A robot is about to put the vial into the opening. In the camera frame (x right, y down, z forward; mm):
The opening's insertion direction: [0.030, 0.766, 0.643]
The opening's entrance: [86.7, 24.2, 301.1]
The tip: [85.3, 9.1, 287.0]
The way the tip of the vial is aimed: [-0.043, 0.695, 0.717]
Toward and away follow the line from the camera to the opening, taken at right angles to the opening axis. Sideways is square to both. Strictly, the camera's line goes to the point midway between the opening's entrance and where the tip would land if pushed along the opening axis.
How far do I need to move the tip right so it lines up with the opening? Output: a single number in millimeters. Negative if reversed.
0.2

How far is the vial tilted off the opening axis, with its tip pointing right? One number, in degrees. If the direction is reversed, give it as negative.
-6

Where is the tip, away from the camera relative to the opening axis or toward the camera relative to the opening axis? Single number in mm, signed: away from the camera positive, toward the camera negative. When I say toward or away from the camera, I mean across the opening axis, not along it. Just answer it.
-1.3

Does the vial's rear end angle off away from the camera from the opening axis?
no
